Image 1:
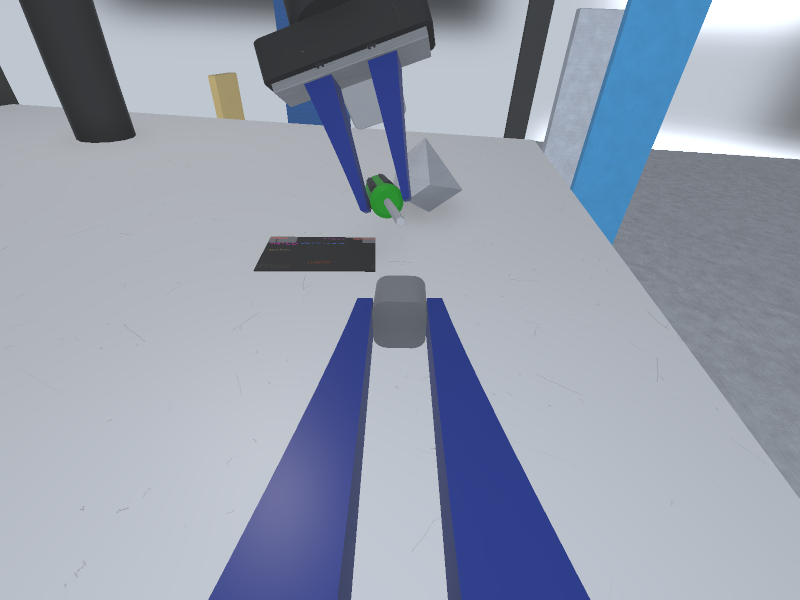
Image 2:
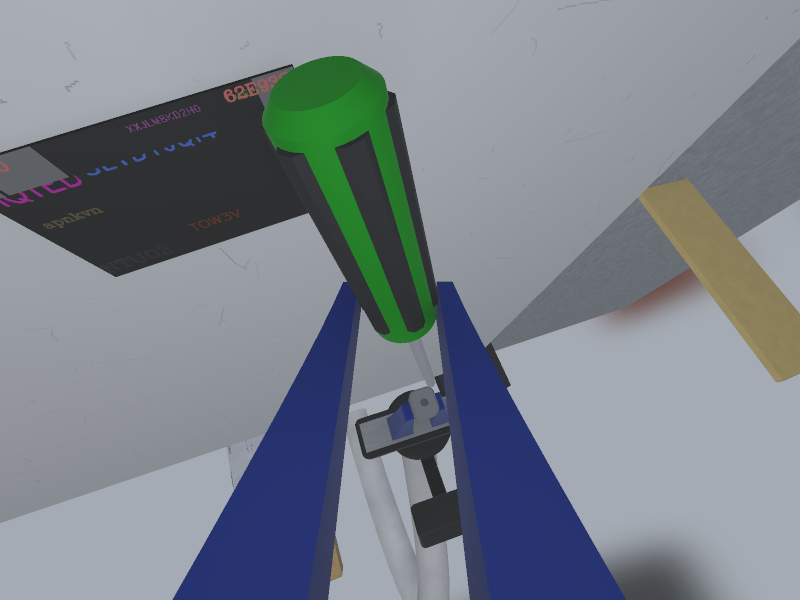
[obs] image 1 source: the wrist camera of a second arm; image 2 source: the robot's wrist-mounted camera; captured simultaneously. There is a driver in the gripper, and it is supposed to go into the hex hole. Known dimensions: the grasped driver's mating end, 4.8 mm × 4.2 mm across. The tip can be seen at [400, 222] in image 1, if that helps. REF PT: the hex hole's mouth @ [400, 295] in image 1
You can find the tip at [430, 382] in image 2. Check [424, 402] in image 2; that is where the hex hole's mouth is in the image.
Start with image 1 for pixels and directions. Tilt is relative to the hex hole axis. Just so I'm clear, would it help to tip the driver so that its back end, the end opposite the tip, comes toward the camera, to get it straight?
Yes
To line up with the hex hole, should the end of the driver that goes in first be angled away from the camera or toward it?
away
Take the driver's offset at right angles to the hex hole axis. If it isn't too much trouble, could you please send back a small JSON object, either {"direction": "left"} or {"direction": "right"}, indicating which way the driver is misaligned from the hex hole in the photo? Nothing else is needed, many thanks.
{"direction": "left"}
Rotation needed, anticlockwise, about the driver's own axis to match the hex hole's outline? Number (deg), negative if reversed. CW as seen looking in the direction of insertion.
-5
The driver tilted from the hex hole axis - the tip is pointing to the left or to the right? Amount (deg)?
Right, 9°
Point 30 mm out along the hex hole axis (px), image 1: [402, 254]
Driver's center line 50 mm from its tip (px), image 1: [389, 205]
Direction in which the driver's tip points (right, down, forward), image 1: [0.13, 0.39, -0.91]
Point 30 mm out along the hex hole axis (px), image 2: [428, 393]
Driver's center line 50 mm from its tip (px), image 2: [412, 336]
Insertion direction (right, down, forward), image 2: [-0.01, 0.41, 0.91]
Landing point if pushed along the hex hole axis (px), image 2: [421, 403]
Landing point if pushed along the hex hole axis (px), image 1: [395, 295]
